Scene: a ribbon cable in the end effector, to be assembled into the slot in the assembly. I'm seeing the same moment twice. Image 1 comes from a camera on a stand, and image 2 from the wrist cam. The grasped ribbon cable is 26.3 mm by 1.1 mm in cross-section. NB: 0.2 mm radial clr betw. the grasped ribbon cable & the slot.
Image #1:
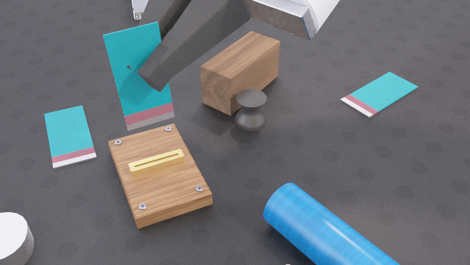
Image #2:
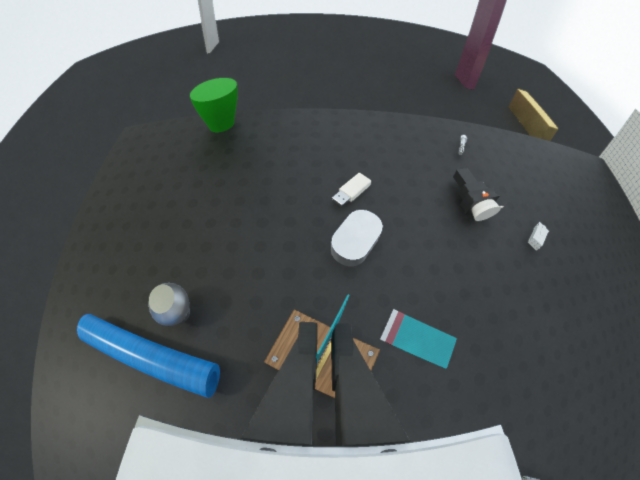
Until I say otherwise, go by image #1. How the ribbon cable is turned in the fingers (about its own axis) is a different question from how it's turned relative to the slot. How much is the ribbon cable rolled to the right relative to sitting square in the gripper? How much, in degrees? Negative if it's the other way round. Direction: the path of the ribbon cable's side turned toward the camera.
-25.1
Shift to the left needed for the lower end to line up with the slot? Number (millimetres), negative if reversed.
+0.2
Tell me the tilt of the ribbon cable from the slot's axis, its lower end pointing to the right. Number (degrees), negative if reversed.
+3.1
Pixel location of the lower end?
(151, 123)
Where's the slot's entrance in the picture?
(156, 159)
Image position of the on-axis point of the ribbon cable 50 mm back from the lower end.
(134, 43)
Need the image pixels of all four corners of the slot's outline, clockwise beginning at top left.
(133, 165), (177, 152), (178, 154), (134, 167)
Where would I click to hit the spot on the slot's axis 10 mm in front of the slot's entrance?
(154, 147)
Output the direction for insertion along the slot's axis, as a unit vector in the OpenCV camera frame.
[0.00, 0.76, 0.65]
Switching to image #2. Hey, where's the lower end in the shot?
(323, 351)
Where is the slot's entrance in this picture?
(322, 356)
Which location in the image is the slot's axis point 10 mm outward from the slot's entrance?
(322, 354)
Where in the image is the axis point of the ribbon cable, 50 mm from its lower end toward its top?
(331, 328)
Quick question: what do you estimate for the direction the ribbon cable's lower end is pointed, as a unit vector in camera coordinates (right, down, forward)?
[-0.07, 0.55, 0.83]
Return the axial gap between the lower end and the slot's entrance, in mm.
27.8 mm
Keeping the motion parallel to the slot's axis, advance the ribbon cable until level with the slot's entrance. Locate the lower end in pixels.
(322, 356)
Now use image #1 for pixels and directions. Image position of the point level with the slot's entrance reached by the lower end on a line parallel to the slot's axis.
(156, 159)
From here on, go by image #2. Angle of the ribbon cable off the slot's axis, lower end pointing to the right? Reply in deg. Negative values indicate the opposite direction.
-1.5
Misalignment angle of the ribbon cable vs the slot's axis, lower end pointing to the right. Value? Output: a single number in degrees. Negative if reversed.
-1.5
